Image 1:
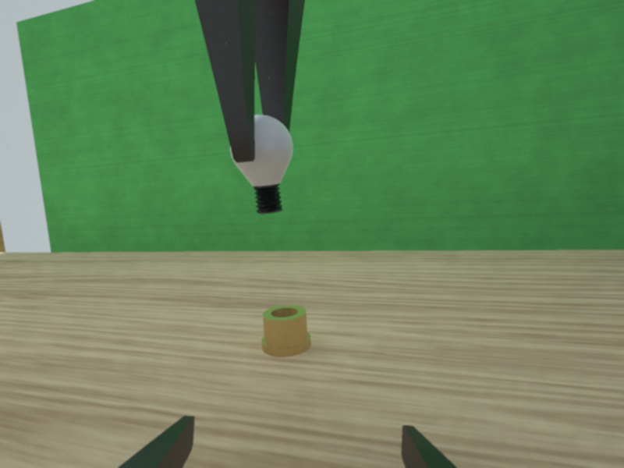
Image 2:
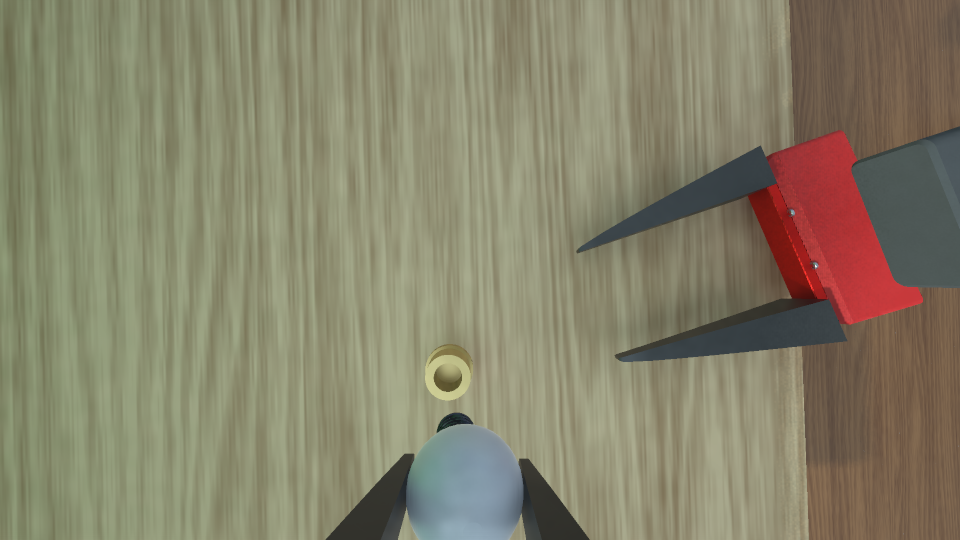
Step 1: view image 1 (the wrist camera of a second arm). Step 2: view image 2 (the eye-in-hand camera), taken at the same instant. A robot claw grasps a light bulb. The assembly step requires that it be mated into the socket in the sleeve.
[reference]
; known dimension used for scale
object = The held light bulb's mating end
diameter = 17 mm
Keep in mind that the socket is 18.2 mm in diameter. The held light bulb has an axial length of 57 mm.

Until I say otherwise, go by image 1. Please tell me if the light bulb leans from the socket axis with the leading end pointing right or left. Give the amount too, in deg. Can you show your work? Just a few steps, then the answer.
Leading end at (269, 211)
50 mm back along its center line: (259, 128)
If it were straight, that would be at (264, 129)
The difference has a component of 4.5 px left
At about 1.68 px/mm, that's 4.5 / 1.68 = 2.7 mm
Its tail end leans asin(2.7 / 50) = 3° that way, so its leading end points right
Answer: right, 3°

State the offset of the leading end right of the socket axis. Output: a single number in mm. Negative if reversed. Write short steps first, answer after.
Leading end at (269, 211), socket at (284, 312)
Gap along the axis ≈ 67.9 mm
Pushed straight in, it lands at (277, 315)
Its miss has a component of 7.4 px left
Scale that way ≈ 1.53 px/mm
Offset = 7.4 / 1.53 = 4.8 mm
Answer: -4.8

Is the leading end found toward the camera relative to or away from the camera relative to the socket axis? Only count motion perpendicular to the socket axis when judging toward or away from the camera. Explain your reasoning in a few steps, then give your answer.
Image 1: leading end at (269, 211), socket at (284, 312)
Image 2: leading end at (455, 430), socket at (447, 377)
Let g be the gap along the axis, d the offset away from image 1's camera, and s the offset to the right in image 1
s ≈ -4.8 mm
In image 1 it looks 62.0 mm out along the axis: 0.94 g + 0.34 d = 62.0
In image 2 it looks 7.3 mm across the axis (right is positive): -0.82 d - 0.57 s = 7.3
Solving: g = 68.0 mm, d = -5.6 mm
Answer: toward

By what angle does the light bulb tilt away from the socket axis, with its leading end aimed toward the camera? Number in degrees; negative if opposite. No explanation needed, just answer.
-6

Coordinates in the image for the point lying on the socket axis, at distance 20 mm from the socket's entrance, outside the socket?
(282, 283)

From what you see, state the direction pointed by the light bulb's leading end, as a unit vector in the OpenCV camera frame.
[0.10, 0.97, 0.22]

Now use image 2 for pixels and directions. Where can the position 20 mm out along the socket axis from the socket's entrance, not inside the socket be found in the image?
(446, 388)

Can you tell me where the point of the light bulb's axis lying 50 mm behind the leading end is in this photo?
(469, 512)

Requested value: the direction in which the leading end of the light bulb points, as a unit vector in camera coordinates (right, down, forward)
[-0.15, 0.00, 0.99]

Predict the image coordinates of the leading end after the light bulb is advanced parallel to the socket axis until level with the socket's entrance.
(458, 380)

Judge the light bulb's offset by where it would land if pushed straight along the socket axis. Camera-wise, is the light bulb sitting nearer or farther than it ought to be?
farther

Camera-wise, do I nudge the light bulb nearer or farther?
nearer

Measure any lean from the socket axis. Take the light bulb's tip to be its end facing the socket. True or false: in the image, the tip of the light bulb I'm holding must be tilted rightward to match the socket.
True

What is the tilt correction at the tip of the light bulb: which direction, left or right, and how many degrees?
Right, 6°
